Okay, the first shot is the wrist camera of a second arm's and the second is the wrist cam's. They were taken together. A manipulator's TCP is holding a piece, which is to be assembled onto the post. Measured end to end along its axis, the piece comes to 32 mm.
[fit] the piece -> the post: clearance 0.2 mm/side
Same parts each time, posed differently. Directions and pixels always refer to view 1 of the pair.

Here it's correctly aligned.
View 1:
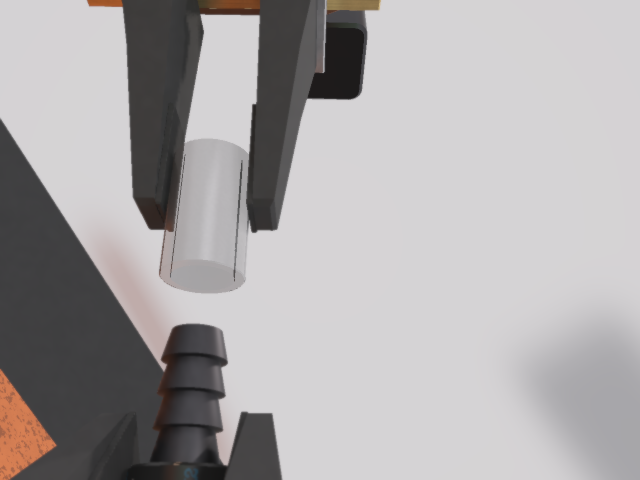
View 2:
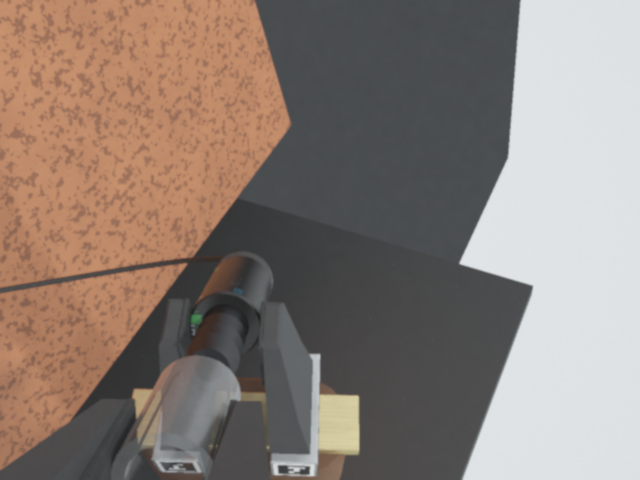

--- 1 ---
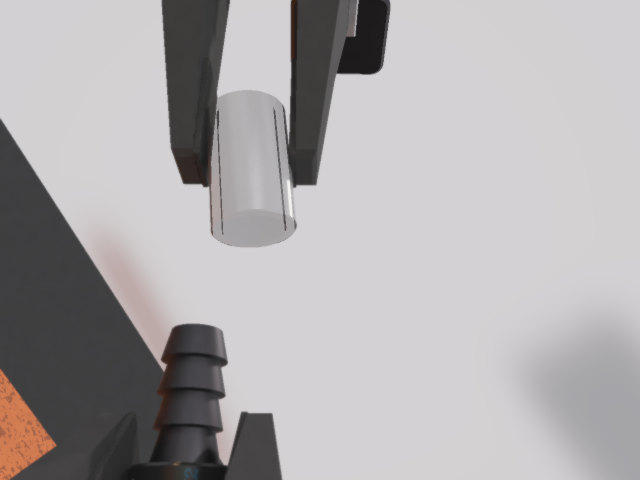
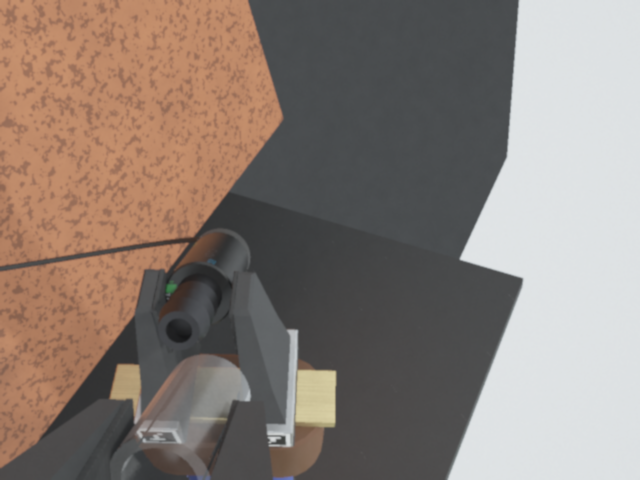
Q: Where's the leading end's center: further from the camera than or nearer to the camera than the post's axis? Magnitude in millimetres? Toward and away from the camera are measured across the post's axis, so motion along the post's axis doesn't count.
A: nearer, 8 mm
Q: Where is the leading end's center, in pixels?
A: (254, 230)
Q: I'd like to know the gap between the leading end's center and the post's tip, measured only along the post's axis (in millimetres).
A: 22 mm

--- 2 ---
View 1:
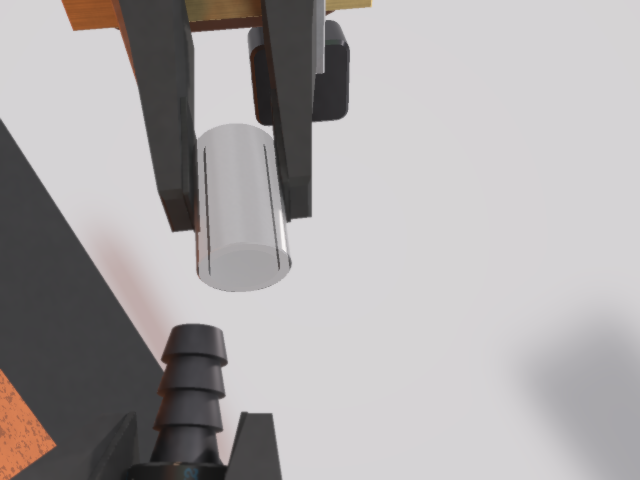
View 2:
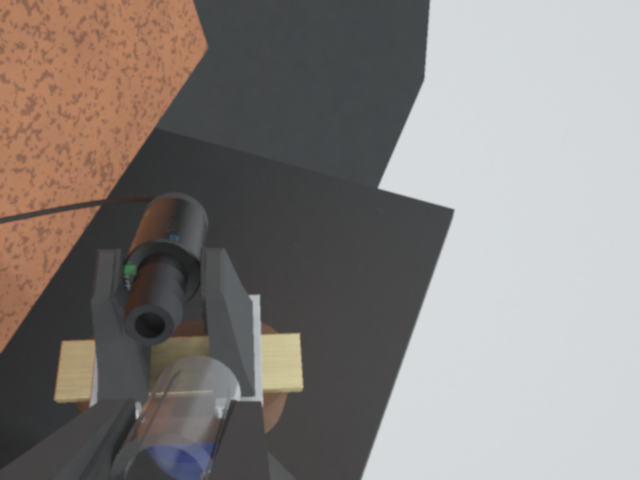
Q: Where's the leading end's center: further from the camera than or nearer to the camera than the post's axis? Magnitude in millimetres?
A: nearer, 15 mm
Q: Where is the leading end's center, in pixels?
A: (244, 269)
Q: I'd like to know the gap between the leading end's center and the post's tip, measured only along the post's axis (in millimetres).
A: 9 mm

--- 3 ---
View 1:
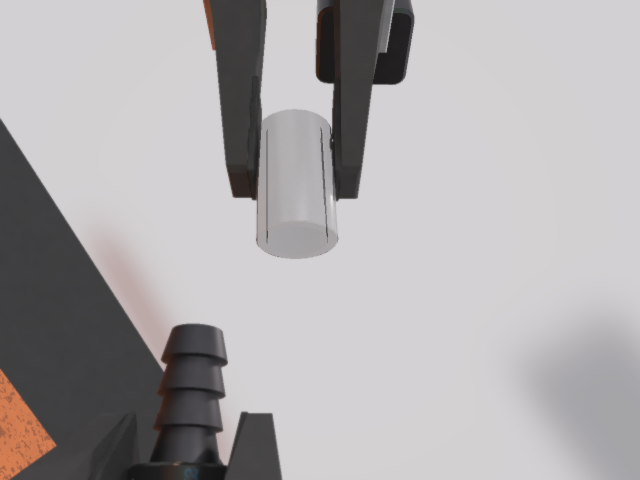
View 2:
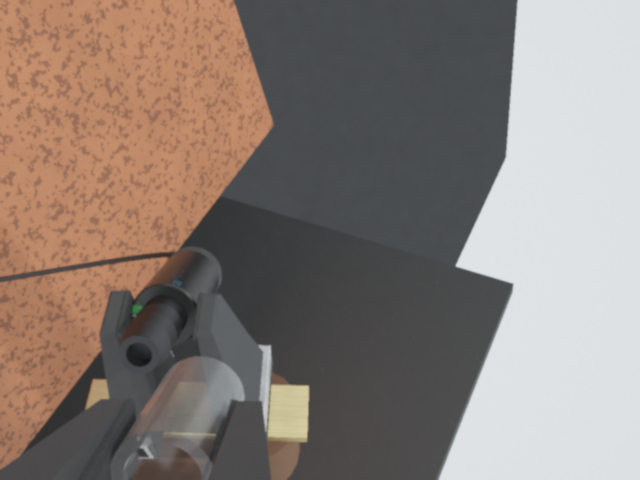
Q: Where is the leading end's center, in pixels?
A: (297, 241)
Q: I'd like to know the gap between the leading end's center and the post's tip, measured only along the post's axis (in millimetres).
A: 23 mm

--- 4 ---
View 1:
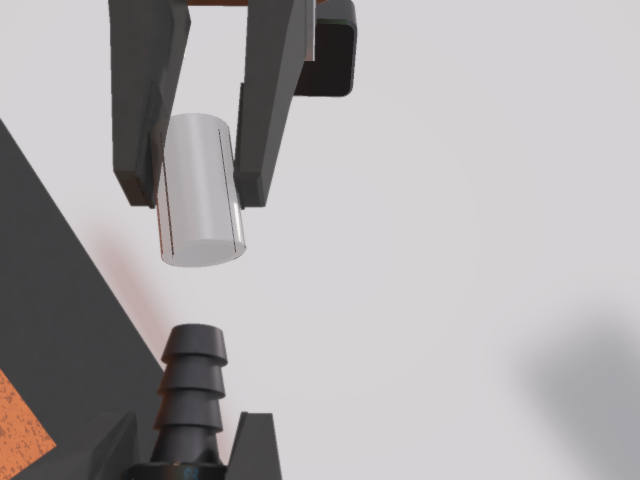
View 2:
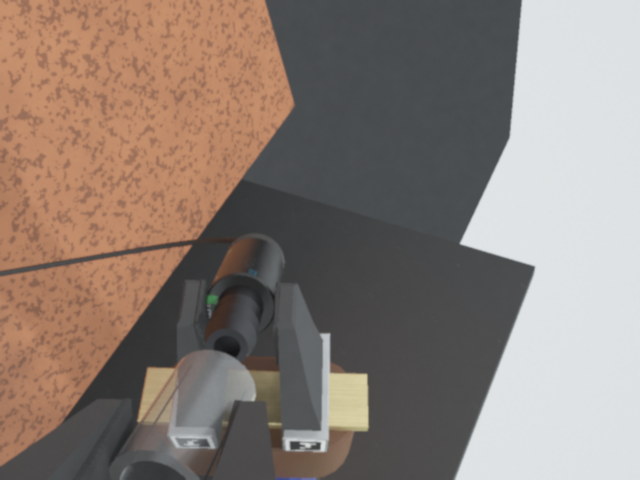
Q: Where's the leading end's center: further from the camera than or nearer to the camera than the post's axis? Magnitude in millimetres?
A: 0 mm
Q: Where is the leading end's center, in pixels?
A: (204, 254)
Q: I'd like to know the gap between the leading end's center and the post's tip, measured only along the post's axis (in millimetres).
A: 19 mm

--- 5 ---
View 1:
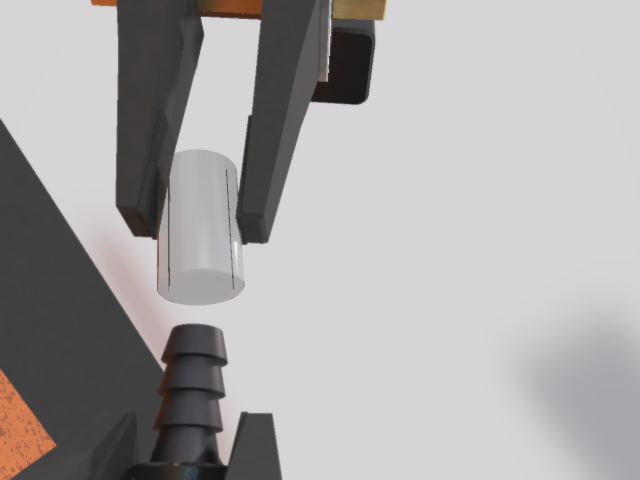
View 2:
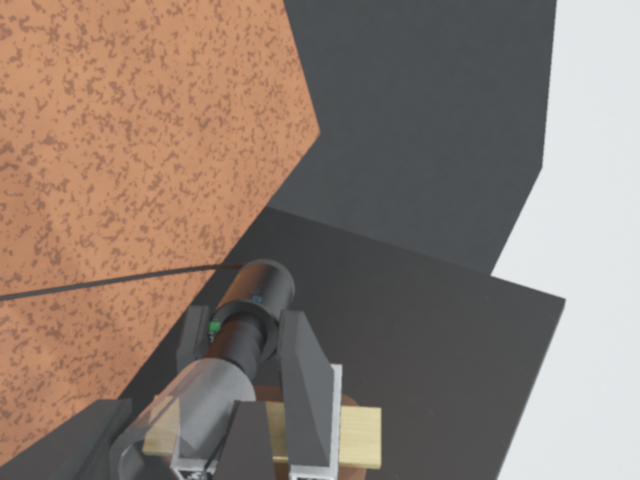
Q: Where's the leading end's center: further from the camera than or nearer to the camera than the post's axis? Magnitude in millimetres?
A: 0 mm
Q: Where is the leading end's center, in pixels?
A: (201, 289)
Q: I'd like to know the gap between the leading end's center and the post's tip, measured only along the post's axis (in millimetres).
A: 10 mm
